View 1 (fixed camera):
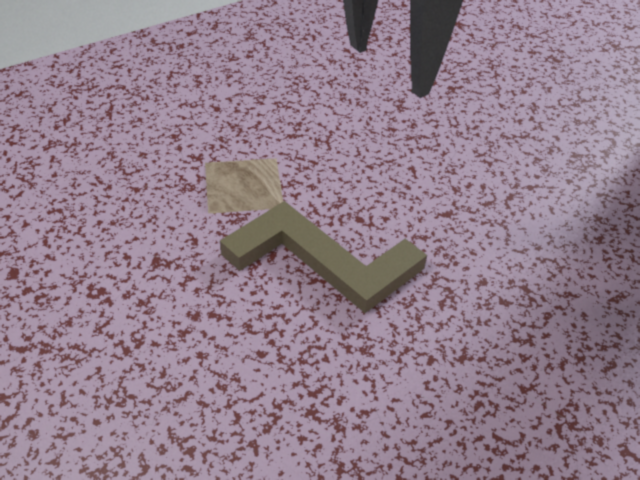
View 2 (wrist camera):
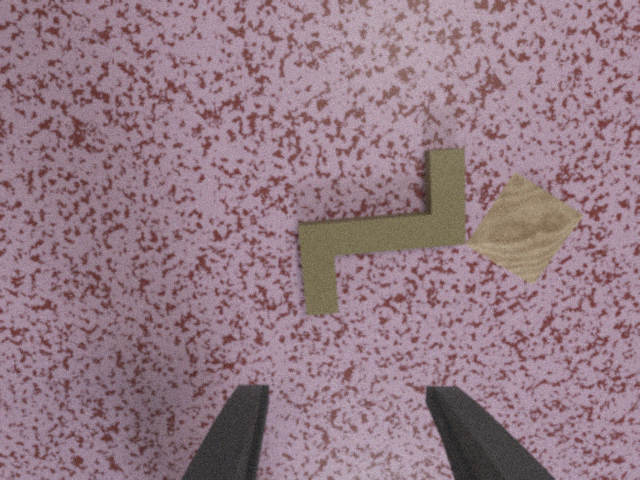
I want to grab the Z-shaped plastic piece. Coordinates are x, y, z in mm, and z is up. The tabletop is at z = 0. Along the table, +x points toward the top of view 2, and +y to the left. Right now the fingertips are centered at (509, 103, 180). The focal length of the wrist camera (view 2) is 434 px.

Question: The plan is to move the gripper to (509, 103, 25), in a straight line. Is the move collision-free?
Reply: Yes
